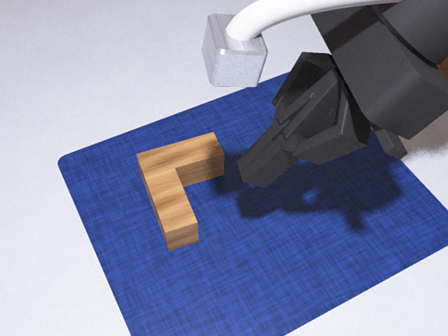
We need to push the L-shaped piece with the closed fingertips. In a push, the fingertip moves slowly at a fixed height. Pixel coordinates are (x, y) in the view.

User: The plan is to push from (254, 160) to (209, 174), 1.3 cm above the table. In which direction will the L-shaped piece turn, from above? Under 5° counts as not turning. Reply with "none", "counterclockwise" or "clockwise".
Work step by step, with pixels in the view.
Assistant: In the view, it goes mostly left.
The center of mass is at (177, 183).
The push's line passes through the center of mass.
Pushing left, through the center of mass, slides it with almost no turn.
Answer: none
